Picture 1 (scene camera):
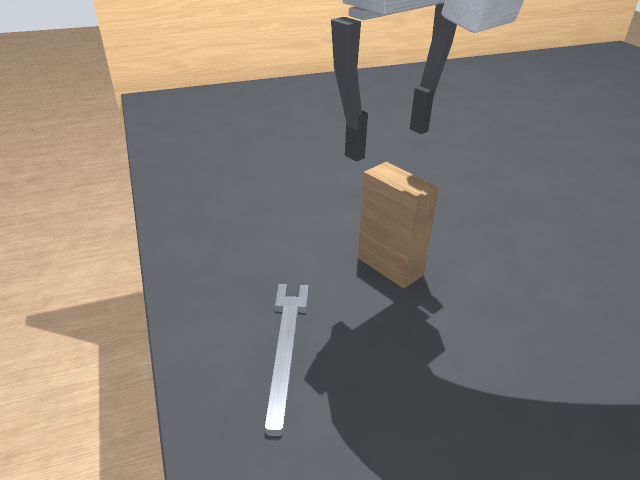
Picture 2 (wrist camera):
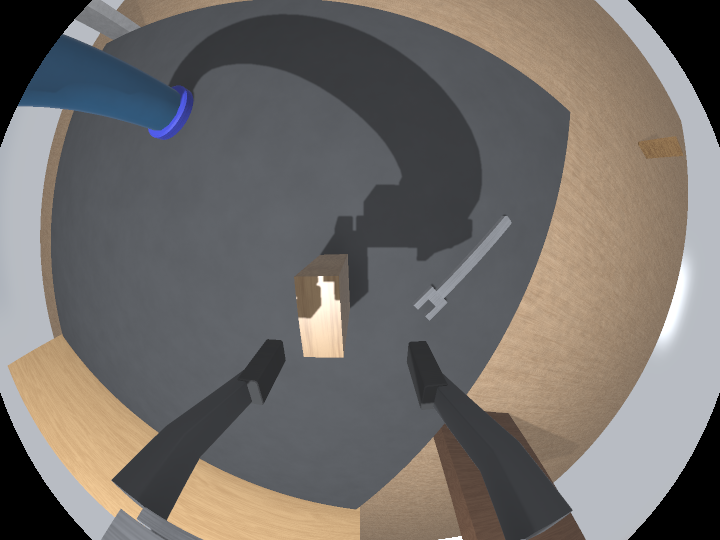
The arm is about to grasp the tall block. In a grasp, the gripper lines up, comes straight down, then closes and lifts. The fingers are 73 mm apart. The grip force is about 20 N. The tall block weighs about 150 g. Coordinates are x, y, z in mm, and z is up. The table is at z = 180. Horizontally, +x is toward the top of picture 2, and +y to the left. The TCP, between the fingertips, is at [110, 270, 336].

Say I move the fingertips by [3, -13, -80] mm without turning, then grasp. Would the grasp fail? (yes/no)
yes

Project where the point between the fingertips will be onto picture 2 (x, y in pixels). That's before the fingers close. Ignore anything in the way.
[365, 302]

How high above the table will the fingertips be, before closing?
76 mm

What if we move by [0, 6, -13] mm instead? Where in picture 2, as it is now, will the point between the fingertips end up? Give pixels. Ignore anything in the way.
[336, 342]

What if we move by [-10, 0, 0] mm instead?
[345, 367]
